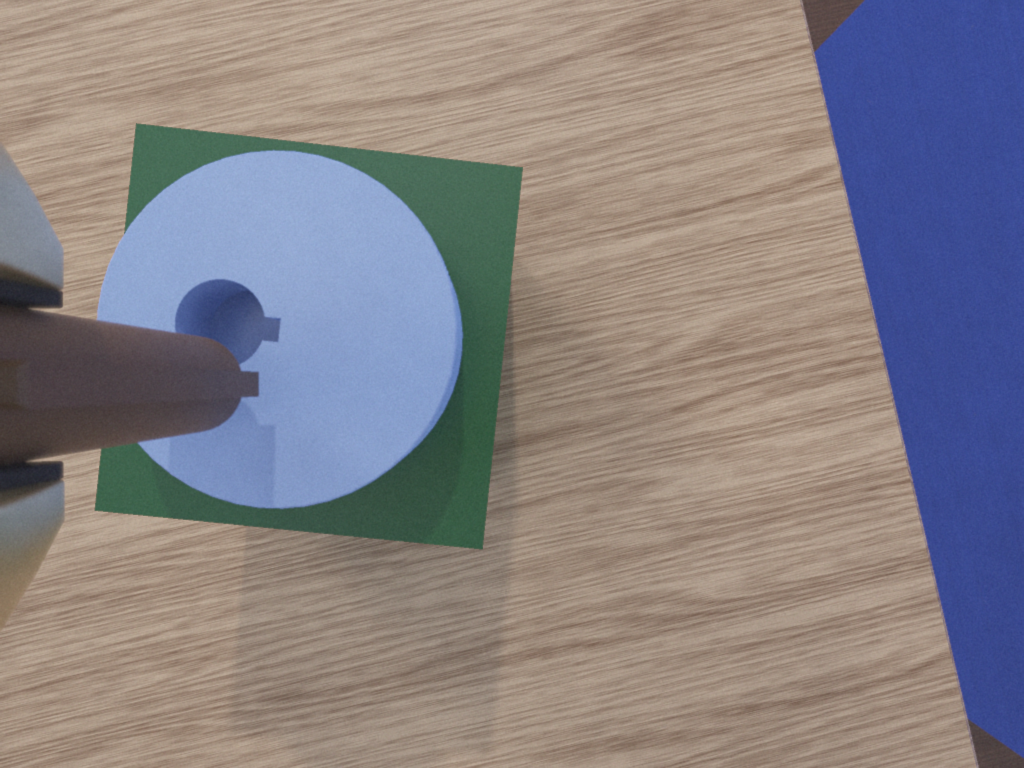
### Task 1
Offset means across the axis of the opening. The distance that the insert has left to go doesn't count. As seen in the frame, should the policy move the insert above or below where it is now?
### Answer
Above
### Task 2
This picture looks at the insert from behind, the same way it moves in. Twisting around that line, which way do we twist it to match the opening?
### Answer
Clockwise.
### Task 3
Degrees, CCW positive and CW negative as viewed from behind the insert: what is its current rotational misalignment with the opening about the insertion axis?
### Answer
6°
